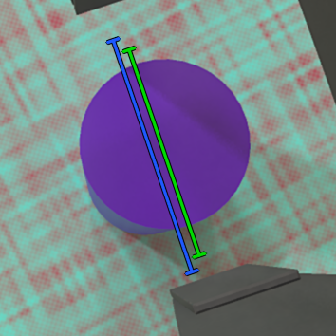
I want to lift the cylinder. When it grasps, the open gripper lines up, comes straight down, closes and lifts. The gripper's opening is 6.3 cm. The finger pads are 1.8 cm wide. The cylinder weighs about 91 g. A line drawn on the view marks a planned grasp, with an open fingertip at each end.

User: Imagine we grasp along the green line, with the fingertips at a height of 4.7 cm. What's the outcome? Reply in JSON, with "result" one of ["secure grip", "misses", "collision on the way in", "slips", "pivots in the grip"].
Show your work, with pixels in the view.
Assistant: Open fingertips: (129, 49) and (199, 255)
Way in: clear.
The fingers overlap it by 2.4 cm from their tips.
Width at the pads: 4.2 cm
Once gripped, the pads press on it head-on.
Weight: about 91 g
Center of mass: (153, 162), 0.3 cm horizontally from the middle of where it's gripped
The pads can hold that.
Answer: {"result": "secure grip"}
